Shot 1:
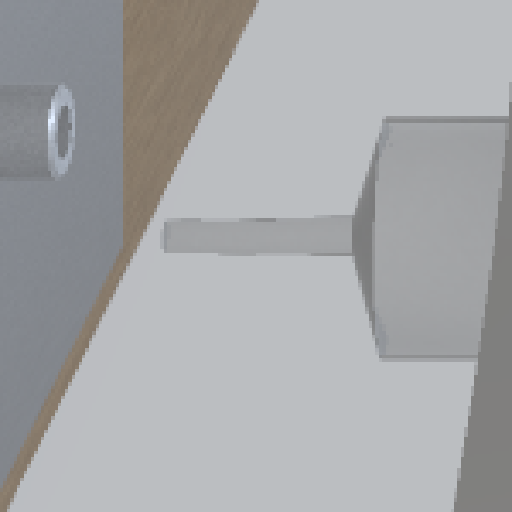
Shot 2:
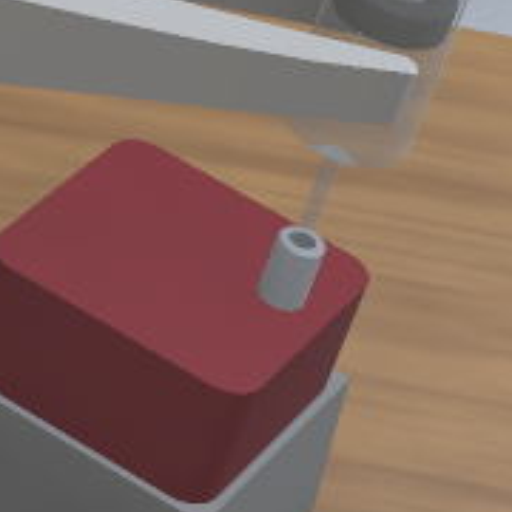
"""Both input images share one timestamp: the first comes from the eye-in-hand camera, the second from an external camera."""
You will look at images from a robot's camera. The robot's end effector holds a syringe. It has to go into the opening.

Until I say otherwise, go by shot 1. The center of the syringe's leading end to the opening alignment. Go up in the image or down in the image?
Up

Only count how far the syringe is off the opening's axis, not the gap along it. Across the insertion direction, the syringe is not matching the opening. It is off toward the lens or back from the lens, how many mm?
Back from the lens, 2.5 mm.
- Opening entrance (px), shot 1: (64, 131)
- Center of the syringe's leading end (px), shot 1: (165, 236)
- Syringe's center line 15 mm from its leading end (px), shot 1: (322, 236)
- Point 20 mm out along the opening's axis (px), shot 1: (274, 131)
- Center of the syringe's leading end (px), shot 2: (307, 224)
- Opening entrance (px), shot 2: (302, 240)
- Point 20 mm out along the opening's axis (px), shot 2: (338, 150)
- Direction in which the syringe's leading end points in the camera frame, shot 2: [-0.24, 0.81, 0.53]
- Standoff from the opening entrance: 9.6 mm
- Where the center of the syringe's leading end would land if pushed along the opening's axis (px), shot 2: (290, 267)
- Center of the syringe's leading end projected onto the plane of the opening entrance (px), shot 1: (64, 236)
